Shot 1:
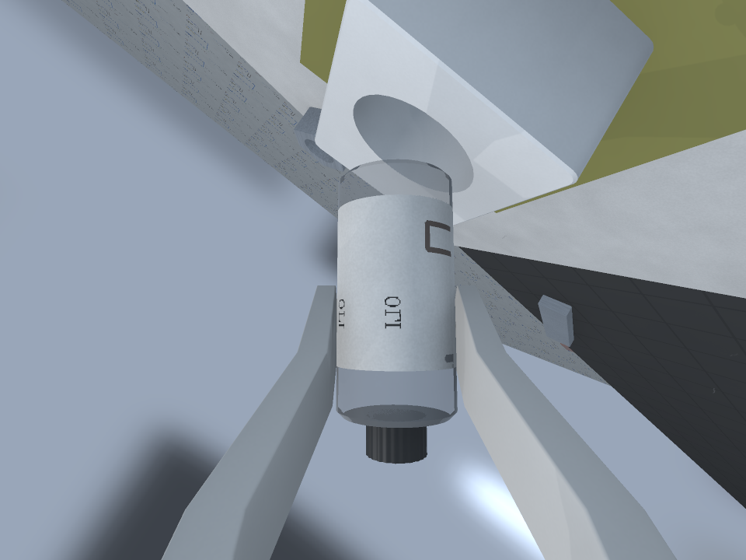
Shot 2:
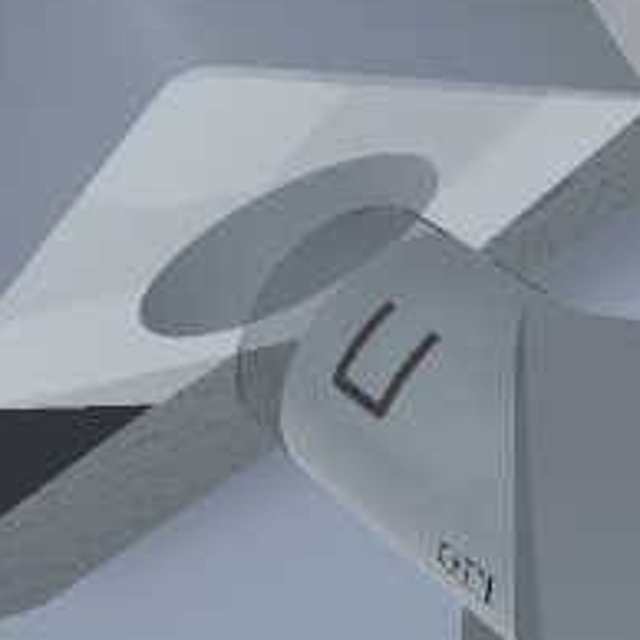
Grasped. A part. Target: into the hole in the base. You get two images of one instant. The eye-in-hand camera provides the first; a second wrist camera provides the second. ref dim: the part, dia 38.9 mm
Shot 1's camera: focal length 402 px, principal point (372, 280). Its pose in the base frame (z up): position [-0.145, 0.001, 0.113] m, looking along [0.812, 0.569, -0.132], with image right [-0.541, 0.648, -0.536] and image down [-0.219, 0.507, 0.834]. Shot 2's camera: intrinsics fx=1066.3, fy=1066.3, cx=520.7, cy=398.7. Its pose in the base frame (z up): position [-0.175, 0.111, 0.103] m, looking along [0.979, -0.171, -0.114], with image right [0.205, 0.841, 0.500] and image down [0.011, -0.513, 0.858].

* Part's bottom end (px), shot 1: (394, 180)
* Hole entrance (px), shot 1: (411, 148)
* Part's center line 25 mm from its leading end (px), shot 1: (395, 251)
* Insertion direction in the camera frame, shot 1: [0.54, -0.83, 0.13]
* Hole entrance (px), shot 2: (295, 251)
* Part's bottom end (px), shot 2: (340, 322)
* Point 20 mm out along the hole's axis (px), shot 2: (360, 366)
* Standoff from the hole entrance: 13.0 mm
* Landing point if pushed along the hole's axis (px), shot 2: (297, 247)
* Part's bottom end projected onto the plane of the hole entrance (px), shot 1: (414, 150)

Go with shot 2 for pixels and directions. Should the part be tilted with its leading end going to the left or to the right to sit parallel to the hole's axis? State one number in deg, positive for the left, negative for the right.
-19

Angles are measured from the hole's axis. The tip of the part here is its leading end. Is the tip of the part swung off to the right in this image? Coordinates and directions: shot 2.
No.

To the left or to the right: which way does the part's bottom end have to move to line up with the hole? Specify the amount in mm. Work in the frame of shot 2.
0.5 mm left

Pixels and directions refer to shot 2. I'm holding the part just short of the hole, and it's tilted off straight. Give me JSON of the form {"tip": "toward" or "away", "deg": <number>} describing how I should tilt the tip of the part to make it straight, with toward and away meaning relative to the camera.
{"tip": "toward", "deg": 27}

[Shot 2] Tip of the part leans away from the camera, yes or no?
Yes

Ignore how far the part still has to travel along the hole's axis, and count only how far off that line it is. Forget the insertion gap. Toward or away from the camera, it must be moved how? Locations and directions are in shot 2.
Away from the camera

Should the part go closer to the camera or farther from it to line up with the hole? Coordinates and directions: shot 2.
Farther
